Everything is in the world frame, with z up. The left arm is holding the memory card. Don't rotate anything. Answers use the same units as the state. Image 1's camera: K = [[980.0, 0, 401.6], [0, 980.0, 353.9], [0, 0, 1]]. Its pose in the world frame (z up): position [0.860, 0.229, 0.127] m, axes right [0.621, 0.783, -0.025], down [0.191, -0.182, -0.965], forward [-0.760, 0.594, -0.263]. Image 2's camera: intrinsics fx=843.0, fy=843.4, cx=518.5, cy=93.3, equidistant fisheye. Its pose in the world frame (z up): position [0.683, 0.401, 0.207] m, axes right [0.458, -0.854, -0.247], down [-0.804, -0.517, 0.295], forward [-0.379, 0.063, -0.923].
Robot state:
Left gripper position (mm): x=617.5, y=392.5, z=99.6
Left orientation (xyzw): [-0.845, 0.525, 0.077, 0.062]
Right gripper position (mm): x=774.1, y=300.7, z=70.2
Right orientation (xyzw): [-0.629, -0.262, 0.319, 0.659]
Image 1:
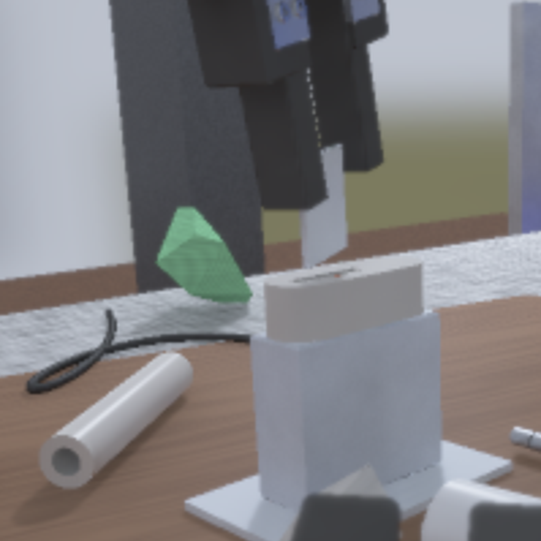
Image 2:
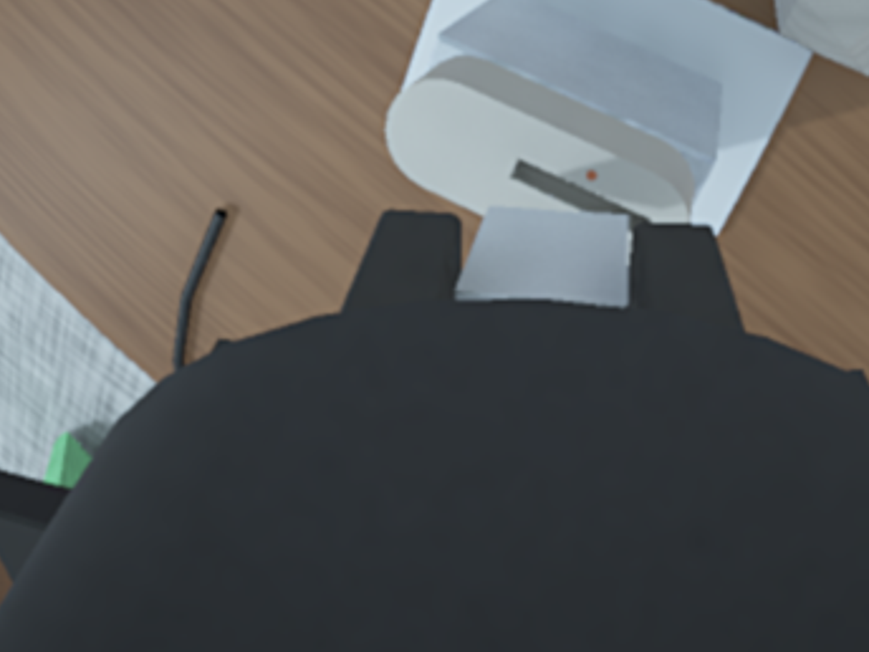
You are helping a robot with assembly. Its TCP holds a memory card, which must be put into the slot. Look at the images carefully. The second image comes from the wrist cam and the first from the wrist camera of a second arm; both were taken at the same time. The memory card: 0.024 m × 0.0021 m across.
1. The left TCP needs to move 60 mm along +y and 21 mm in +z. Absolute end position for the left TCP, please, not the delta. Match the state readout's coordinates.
x=617.5, y=452.5, z=120.6

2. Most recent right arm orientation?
[-0.629, -0.262, 0.319, 0.659]
